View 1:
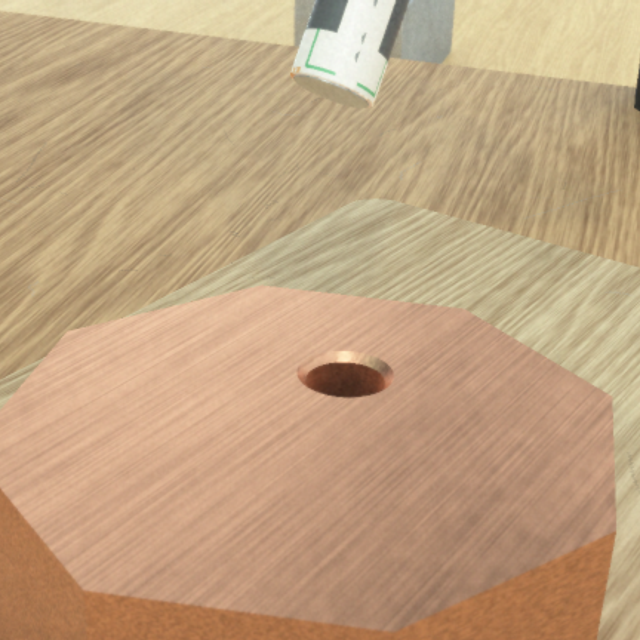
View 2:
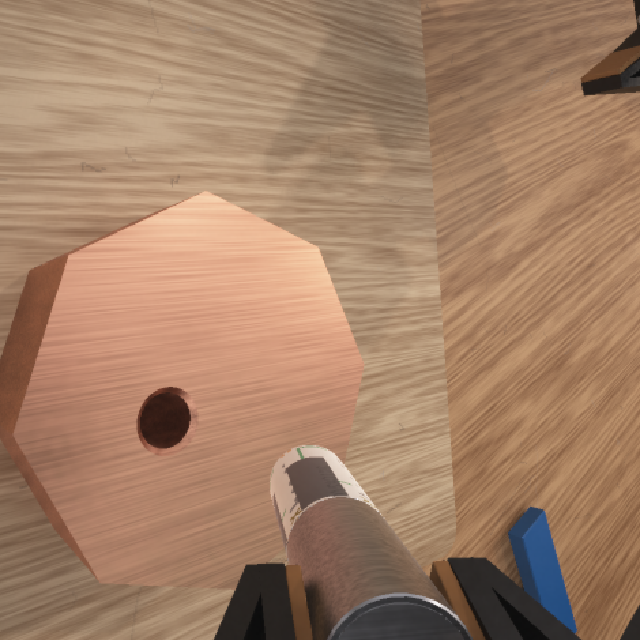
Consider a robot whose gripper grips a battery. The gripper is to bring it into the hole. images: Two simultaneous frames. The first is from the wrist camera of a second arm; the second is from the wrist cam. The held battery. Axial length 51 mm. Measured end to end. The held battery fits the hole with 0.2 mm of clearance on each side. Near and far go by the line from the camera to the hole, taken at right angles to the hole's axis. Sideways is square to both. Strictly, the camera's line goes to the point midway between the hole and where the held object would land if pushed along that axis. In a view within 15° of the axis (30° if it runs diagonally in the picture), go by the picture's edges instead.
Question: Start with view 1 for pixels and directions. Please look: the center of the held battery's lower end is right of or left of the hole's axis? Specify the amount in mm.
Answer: left, 4.4 mm

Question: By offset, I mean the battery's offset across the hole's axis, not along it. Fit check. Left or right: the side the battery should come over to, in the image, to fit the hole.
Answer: Right

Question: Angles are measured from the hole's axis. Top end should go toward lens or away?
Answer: toward

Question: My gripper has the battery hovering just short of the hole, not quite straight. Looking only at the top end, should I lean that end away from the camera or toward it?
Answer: Toward the camera.
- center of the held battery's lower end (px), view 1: (330, 92)
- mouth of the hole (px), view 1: (345, 373)
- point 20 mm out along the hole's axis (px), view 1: (350, 273)
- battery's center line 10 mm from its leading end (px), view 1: (351, 34)
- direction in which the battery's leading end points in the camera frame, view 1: [-0.33, 0.94, 0.01]
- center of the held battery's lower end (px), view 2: (308, 483)
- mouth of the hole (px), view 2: (168, 421)
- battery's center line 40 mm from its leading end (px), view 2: (369, 610)
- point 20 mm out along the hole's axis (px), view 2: (208, 434)
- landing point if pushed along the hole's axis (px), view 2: (176, 435)
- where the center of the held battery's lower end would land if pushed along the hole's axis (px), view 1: (321, 371)
